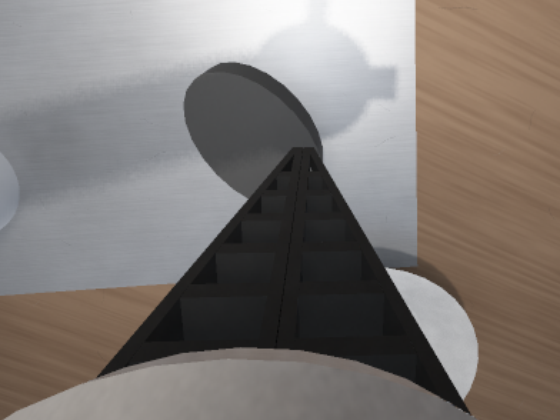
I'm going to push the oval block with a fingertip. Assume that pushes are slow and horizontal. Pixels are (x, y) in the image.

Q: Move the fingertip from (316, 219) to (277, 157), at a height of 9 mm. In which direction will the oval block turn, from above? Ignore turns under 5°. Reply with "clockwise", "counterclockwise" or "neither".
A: neither
